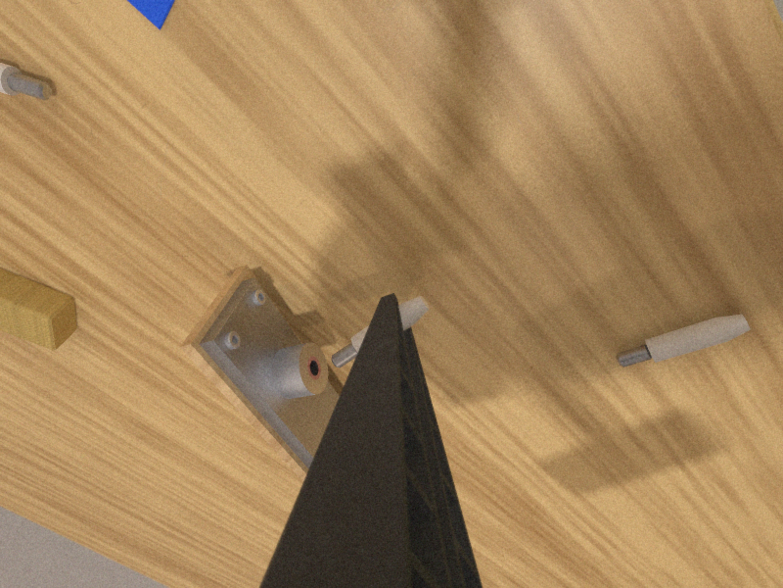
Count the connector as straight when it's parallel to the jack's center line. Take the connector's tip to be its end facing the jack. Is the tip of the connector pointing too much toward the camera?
Yes

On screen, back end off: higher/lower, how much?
Higher, 21°

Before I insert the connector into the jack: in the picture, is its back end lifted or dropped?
Lifted

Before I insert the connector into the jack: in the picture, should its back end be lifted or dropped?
Dropped
